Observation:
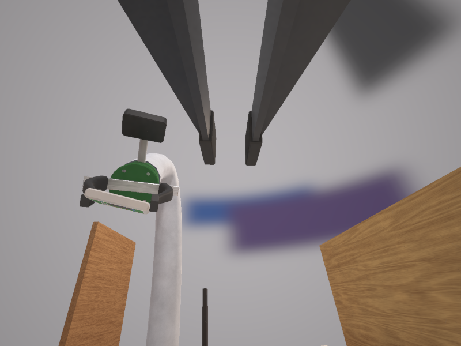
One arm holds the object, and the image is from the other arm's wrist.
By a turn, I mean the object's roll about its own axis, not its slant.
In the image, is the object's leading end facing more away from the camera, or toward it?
toward
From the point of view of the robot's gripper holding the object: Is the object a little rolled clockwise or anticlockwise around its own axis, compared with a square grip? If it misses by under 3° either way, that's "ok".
anticlockwise
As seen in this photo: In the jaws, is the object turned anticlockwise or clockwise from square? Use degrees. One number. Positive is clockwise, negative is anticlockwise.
10
